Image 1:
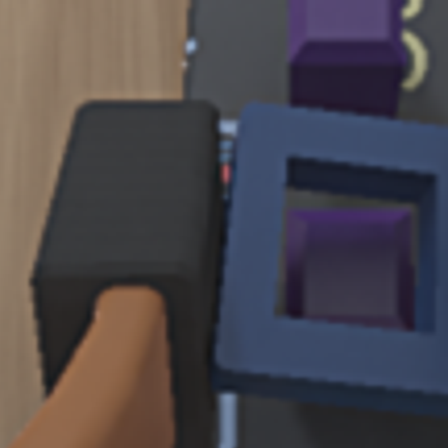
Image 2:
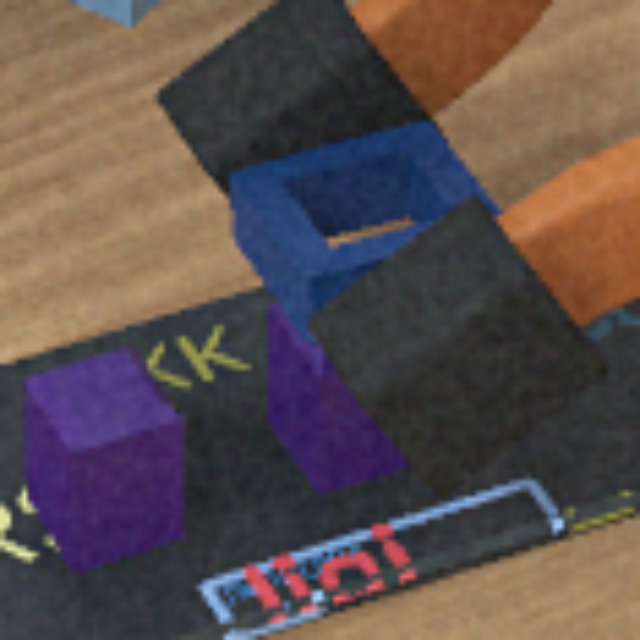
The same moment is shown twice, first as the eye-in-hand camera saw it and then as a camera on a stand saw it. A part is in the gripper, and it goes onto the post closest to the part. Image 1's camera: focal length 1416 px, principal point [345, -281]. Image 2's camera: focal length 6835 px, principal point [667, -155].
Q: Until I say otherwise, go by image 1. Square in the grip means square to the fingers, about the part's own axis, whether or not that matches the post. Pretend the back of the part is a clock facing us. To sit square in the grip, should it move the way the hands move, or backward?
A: It should move backward, 3.9°.

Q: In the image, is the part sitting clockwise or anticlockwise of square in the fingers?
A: clockwise

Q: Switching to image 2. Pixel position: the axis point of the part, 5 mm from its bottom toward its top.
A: [368, 211]

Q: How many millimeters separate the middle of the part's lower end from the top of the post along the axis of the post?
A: 4.4 mm

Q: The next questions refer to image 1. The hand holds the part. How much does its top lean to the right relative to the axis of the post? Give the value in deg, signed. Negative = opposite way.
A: 8.0

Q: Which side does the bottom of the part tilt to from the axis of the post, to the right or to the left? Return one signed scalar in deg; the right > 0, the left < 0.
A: -8.0

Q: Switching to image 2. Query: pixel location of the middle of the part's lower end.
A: [371, 266]

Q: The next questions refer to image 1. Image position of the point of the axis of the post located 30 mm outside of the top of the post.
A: [375, 100]

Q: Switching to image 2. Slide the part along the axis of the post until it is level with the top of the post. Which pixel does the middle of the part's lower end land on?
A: [371, 310]

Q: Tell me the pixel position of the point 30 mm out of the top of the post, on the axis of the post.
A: [352, 3]

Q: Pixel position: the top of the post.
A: [348, 309]

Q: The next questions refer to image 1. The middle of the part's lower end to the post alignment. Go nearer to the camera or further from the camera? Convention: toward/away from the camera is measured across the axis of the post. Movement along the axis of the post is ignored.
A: Further

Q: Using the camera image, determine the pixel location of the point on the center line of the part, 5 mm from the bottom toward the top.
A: [355, 248]

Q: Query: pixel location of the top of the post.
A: [350, 267]

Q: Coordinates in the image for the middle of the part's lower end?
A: [342, 271]

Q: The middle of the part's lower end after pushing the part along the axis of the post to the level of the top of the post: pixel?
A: [339, 290]

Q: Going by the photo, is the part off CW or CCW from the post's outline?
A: It's off 3.9° CW.

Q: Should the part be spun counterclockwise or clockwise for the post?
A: Counterclockwise

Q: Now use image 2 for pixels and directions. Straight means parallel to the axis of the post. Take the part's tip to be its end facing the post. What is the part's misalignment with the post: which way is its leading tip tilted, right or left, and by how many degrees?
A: Right, 3.4 degrees

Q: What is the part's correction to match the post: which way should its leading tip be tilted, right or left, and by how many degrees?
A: Left, 3.4 degrees
